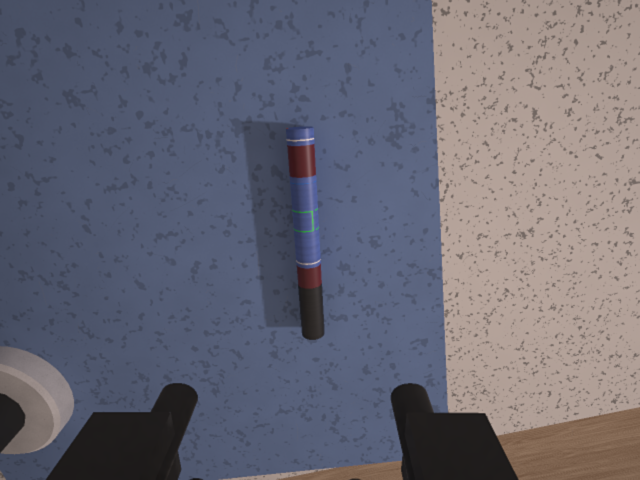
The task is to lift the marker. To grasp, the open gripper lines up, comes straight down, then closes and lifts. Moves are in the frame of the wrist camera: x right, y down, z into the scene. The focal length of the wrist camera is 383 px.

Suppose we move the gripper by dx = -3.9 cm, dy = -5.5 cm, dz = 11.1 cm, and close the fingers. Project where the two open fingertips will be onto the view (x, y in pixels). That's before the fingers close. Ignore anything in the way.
(192, 241) and (297, 241)

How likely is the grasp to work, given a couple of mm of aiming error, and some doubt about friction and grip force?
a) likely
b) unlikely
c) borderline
b
